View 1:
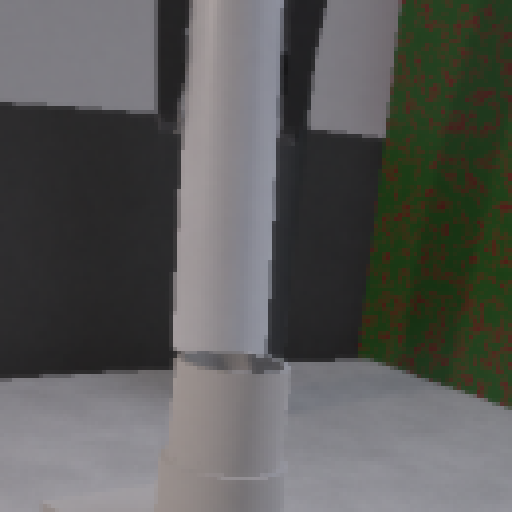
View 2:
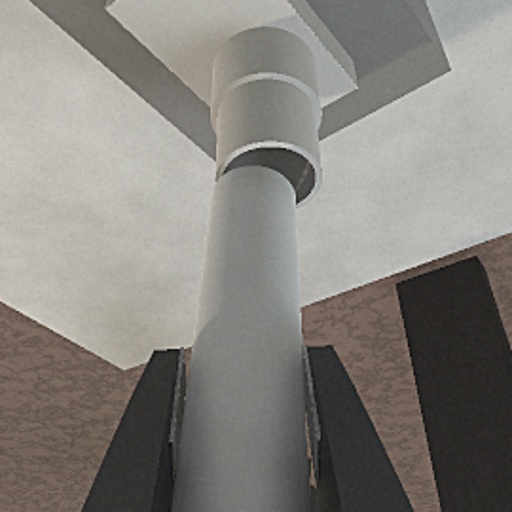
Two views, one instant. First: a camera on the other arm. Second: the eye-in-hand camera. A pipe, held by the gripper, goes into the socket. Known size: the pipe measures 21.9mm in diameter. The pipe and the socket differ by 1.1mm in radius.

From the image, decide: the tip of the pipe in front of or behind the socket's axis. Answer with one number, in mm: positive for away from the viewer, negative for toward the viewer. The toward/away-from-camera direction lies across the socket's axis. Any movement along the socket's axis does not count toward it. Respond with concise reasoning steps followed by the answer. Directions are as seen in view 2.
View 2: tip at (253, 200), socket at (269, 180)
View 1: tip at (219, 351), socket at (234, 361)
Let g be the gap along the axis, d the offset away from view 2's camera, and s the offset to the right in view 2
s ≈ -4.2 mm
In view 2 it looks 4.9 mm out along the axis: 0.73 g + 0.68 d + 0.01 s = 4.9
In view 1 it looks 2.1 mm out along the axis: 0.98 g - 0.19 d + 0.02 s = 2.1
Solving: g = 3.0 mm, d = 4.0 mm
Answer: 4.0
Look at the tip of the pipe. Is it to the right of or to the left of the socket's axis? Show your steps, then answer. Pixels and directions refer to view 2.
Tip at (253, 200), socket at (269, 180)
Gap along the axis ≈ 3.0 mm
Pushed straight in, it lands at (253, 191)
Its miss has a component of 16.2 px to the left
Scale that way ≈ 3.85 px/mm
Offset = 16.2 / 3.85 = 4.2 mm
Answer: left
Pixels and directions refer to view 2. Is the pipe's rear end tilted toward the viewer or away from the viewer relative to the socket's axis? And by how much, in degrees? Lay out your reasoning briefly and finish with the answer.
If it were straight, the pipe would be seen about 49° from end-on
It's seen about 39° from end-on
Its rear end leans 49 - 39 = 10° toward the viewer, so its tip points away from the viewer
Answer: 10° toward
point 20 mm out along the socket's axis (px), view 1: (242, 279)
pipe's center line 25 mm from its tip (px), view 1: (224, 245)
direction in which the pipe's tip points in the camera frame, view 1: [-0.05, 0.98, 0.18]
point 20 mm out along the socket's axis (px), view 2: (271, 242)
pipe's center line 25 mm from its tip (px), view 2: (250, 268)
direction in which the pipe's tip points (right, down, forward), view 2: [0.02, -0.60, 0.80]
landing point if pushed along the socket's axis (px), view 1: (218, 363)
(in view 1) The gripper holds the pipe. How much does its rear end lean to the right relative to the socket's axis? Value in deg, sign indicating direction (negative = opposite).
-3
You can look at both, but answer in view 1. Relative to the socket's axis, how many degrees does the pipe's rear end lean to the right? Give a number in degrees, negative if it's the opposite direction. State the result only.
-3
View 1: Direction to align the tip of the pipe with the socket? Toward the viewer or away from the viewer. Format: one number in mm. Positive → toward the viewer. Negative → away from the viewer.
-4.4
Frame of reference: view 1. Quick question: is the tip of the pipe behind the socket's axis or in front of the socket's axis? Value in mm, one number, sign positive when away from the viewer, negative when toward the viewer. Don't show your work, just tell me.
-4.4
